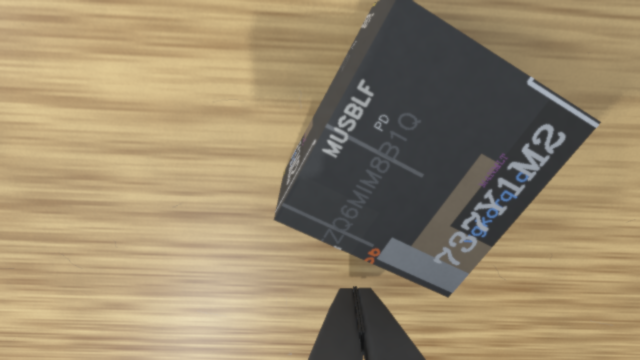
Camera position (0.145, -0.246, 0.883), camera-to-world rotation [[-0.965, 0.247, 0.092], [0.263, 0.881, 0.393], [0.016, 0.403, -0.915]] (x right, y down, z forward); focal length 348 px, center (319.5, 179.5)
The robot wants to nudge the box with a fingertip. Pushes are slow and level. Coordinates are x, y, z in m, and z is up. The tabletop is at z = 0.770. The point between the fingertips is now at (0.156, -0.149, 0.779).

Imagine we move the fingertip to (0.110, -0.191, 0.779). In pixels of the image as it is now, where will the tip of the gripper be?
(462, 170)

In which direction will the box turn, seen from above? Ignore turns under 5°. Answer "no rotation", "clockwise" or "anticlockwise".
anticlockwise
